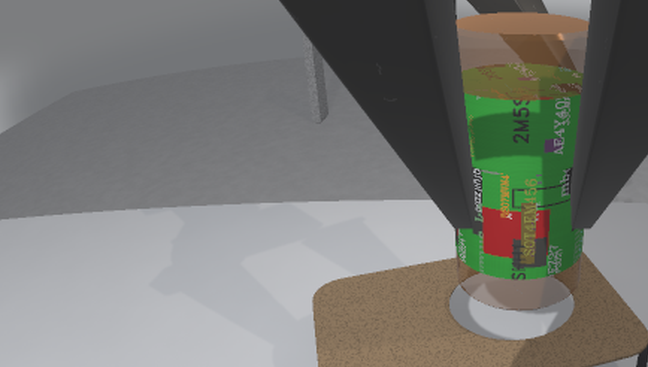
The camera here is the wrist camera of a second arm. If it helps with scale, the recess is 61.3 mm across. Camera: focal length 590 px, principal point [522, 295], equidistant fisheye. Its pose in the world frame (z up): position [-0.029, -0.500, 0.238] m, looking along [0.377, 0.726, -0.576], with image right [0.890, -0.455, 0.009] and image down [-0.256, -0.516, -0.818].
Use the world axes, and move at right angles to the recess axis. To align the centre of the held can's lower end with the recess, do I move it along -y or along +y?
-y

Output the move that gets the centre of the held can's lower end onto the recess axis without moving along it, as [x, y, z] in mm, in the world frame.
[-7.2, -6.7, 0.0]

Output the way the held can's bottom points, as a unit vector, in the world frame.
[0.00, 0.01, -1.00]

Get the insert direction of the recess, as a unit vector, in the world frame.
[0.00, 0.00, -1.00]

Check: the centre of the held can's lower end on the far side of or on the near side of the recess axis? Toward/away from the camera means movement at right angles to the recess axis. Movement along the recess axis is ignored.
far side

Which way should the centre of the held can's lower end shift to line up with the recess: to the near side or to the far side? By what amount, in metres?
near side, 0.0093 m

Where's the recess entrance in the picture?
[511, 298]

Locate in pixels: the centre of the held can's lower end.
[518, 276]

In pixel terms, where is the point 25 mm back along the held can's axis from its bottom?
[519, 232]

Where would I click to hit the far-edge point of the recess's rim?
[511, 265]

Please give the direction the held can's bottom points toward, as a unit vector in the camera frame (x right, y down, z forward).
[-0.02, 0.81, 0.58]

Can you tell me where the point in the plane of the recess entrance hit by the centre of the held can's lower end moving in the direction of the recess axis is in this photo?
[518, 288]
